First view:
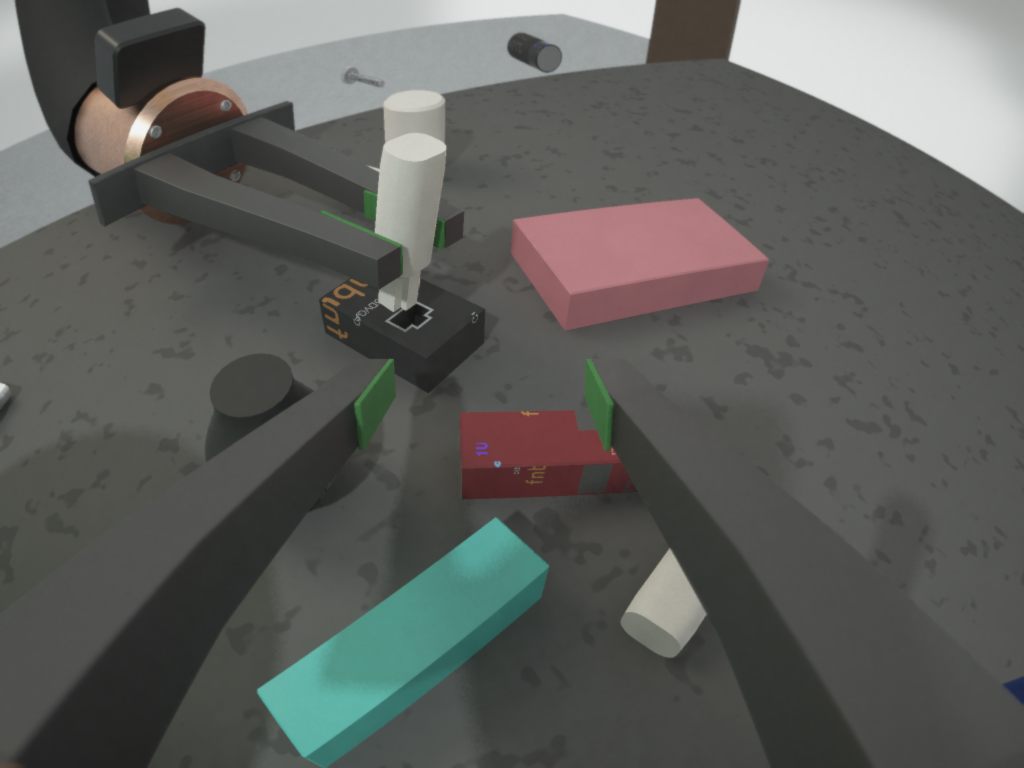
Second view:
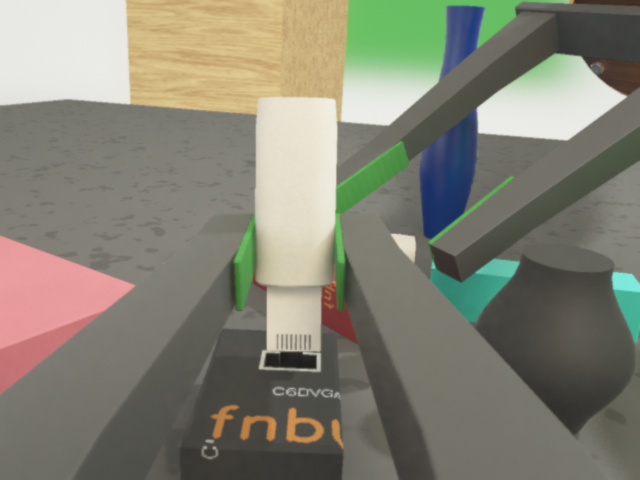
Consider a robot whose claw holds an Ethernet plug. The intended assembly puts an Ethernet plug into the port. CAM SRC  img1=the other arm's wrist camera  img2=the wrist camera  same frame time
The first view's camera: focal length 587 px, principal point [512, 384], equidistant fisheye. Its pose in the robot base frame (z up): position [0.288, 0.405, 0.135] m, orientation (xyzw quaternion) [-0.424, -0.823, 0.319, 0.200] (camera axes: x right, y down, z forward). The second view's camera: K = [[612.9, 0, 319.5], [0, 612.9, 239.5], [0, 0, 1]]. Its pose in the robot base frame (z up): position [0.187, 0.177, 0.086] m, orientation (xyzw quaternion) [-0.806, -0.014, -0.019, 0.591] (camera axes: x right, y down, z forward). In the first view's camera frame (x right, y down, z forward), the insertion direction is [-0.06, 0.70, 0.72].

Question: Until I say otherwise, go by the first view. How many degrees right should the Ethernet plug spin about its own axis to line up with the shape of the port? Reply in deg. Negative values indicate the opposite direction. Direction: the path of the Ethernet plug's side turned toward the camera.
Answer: 0
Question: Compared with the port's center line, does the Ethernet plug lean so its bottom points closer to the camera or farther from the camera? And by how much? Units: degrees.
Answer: Farther, 5 deg
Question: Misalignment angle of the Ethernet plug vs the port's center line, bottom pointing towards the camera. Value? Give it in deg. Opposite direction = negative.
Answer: -5
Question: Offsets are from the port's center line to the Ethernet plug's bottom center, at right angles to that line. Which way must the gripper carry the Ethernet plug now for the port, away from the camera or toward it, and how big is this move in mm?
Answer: Toward the camera, 2.1 mm.
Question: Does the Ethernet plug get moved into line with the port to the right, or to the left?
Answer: right
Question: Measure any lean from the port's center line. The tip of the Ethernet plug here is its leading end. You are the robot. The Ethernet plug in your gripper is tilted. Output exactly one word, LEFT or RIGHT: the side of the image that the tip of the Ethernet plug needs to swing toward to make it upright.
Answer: RIGHT
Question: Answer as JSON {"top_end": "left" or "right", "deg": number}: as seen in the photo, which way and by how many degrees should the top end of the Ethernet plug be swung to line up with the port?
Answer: {"top_end": "left", "deg": 8}
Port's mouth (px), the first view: [409, 315]
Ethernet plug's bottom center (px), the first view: [398, 298]
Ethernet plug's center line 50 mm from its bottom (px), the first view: [413, 158]
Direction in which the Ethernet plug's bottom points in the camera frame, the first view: [-0.20, 0.64, 0.74]
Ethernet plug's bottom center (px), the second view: [294, 347]
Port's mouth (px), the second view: [290, 360]
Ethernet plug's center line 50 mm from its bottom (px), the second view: [296, 118]
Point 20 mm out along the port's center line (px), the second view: [293, 280]
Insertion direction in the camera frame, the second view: [-0.05, 0.95, 0.30]
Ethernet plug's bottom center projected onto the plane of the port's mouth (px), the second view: [293, 369]
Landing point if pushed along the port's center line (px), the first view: [399, 312]
